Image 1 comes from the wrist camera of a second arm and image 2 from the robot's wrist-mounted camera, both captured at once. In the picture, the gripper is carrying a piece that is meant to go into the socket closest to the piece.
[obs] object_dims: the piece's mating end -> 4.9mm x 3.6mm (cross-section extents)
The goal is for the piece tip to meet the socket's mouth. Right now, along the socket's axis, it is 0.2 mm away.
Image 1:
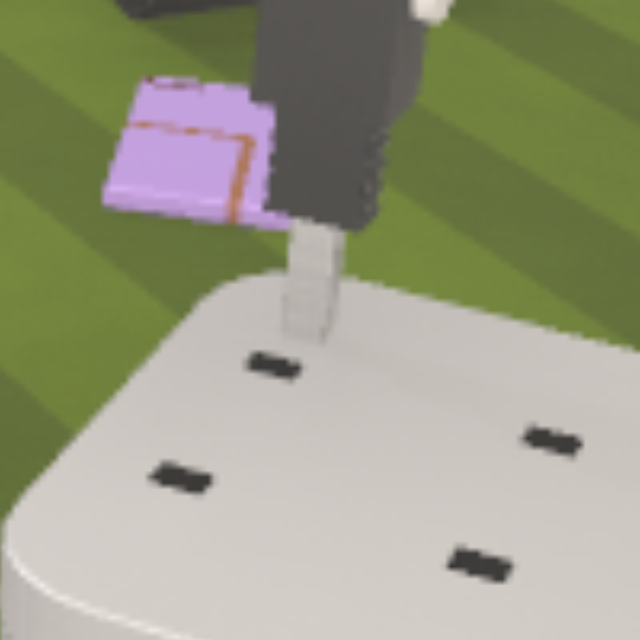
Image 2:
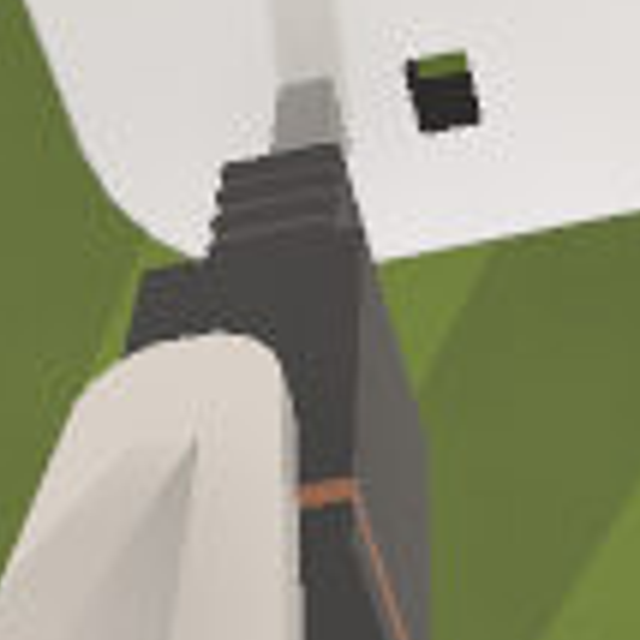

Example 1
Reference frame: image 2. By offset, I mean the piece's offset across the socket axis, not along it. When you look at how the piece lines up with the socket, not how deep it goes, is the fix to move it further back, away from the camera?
No
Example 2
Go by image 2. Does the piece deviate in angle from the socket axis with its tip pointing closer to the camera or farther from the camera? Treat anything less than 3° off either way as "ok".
ok
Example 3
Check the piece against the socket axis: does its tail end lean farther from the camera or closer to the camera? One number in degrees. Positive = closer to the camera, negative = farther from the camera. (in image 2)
0
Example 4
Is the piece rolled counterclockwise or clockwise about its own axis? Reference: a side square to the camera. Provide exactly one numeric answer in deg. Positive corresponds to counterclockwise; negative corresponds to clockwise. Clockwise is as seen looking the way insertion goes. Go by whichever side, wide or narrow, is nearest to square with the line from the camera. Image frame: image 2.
20
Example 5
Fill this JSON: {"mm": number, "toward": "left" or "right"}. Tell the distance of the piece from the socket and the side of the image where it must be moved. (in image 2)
{"mm": 8.4, "toward": "right"}
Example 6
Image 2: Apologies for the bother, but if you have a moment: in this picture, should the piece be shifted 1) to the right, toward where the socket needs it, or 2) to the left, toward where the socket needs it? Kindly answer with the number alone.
1
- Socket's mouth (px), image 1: [274, 366]
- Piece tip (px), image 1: [306, 333]
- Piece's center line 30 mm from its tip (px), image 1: [337, 73]
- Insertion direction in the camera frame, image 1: [-0.07, 0.92, 0.38]
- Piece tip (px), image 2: [314, 112]
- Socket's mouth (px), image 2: [442, 93]
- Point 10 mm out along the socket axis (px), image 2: [445, 170]
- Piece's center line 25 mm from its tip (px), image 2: [292, 336]
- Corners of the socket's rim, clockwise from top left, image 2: [401, 62], [465, 48], [483, 123], [420, 136]
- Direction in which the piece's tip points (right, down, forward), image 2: [0.00, -0.53, 0.85]
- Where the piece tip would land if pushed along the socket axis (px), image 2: [314, 111]
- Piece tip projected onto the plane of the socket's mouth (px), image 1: [305, 334]
